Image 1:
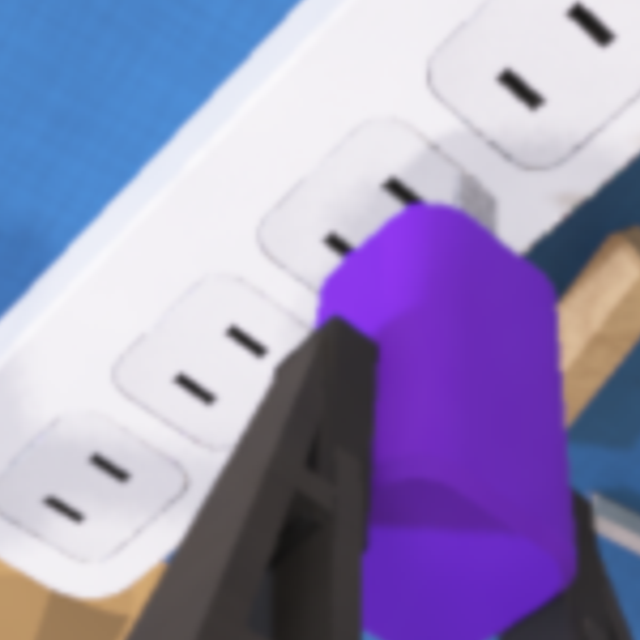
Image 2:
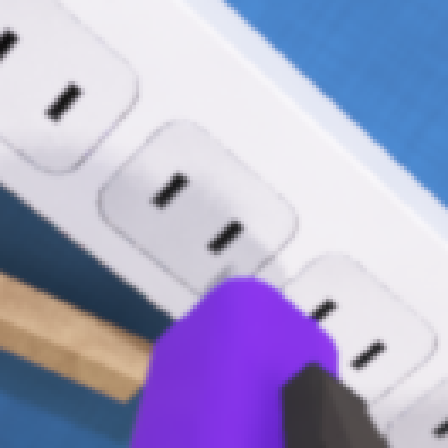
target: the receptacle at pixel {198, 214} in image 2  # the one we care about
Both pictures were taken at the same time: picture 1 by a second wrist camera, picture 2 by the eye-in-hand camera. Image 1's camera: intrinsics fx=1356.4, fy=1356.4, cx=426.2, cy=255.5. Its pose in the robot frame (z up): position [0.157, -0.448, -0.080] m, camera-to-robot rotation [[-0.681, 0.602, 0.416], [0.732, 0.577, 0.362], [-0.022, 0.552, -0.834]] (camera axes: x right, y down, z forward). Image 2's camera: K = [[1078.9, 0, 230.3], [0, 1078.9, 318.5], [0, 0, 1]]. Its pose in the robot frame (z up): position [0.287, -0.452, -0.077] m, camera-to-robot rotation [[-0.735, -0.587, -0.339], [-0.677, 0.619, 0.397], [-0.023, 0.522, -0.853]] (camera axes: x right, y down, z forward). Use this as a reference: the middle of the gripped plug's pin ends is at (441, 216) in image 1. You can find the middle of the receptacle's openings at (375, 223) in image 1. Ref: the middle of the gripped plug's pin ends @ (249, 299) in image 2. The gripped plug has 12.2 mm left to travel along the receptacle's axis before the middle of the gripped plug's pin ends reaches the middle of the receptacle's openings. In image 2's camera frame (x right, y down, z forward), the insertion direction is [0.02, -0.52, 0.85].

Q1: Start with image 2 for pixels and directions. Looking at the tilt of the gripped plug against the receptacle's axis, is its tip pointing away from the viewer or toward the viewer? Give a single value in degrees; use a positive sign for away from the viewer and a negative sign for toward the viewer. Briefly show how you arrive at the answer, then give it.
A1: If it were straight, the gripped plug would be seen about 30° from end-on
It's seen about 30° from end-on
Its tail end leans 30 - 30 = 0°
Final answer: 0
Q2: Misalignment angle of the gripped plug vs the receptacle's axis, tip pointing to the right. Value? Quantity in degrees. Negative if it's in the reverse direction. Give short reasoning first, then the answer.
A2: Tip at (249, 299)
30 mm back along its center line: (240, 405)
If it were straight, that would be at (248, 407)
The difference has a component of 8.0 px to the left
At about 7.12 px/mm, that's 8.0 / 7.12 = 1.1 mm
Its tail end leans asin(1.1 / 30) = 2° that way, so its tip points to the right
Final answer: +2
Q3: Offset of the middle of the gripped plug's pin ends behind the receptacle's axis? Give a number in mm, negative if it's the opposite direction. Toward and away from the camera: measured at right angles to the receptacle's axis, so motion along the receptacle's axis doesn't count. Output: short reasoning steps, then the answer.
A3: Image 2: tip at (249, 299), receptacle at (198, 214)
Image 1: tip at (441, 216), receptacle at (375, 223)
Let g be the gap along the axis, d the offset away from image 2's camera, and s the offset to the right in image 2
s ≈ 9.5 mm
In image 2 it looks 12.8 mm out along the axis: 0.44 g + 0.9 d - 0.05 s = 12.8
In image 1 it looks -1.8 mm out along the axis: 0.53 g - 0.04 d - 0.84 s = -1.8
Solving: g = 12.3 mm, d = 8.7 mm
Final answer: +8.7
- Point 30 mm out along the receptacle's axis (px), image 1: (362, 354)
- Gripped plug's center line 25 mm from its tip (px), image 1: (436, 337)
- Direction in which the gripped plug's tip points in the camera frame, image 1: [0.03, -0.58, 0.81]
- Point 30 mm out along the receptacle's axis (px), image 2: (187, 304)
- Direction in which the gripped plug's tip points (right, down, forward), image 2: [0.06, -0.51, 0.86]
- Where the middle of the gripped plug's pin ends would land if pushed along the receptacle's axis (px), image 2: (250, 263)
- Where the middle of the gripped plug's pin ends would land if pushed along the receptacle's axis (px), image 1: (442, 169)
